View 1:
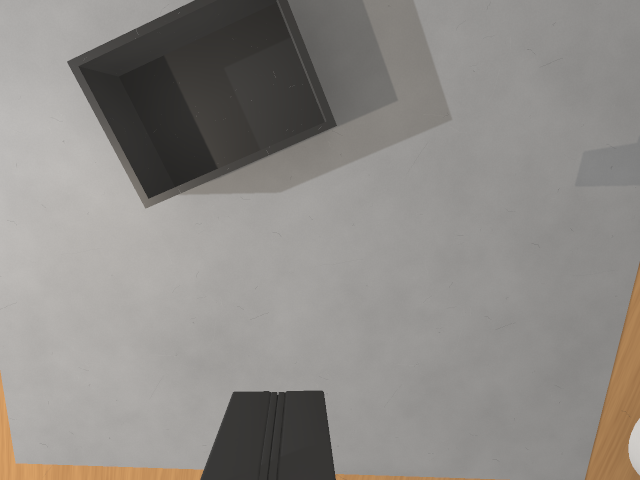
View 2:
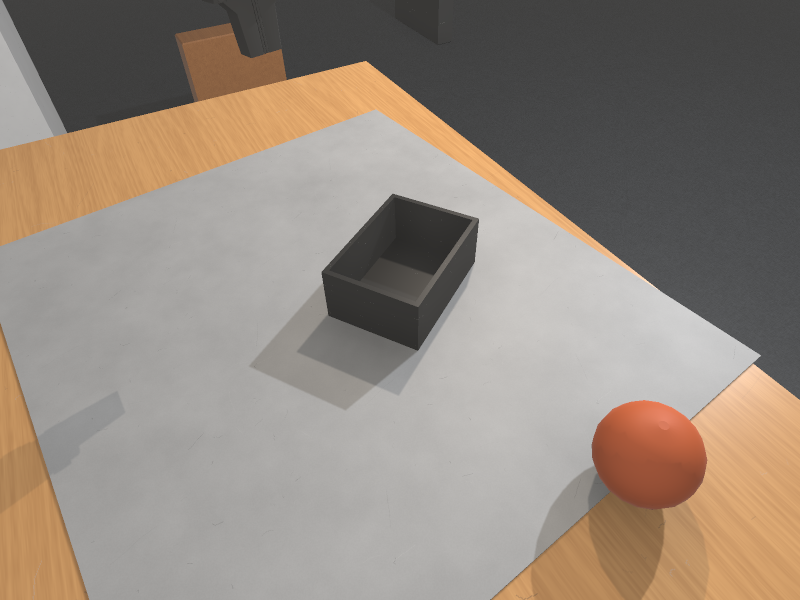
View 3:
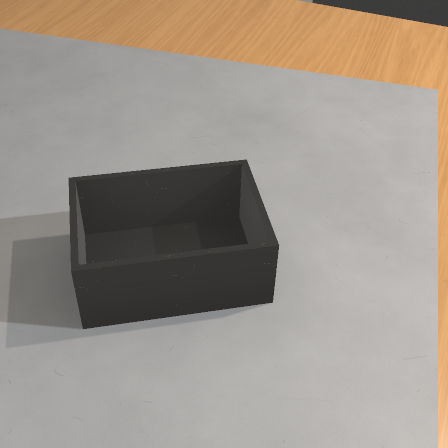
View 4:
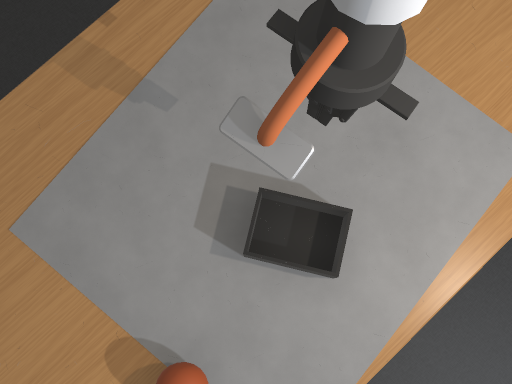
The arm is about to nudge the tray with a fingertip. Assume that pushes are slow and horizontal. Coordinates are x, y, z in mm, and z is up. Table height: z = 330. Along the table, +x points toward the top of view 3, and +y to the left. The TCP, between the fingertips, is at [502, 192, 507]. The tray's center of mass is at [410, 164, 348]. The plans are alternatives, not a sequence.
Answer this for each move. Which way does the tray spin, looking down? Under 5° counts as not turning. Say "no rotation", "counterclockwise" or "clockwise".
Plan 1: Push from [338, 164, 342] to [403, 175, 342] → clockwise
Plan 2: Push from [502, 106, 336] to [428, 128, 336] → clockwise
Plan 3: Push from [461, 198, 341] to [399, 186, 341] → counterclockwise
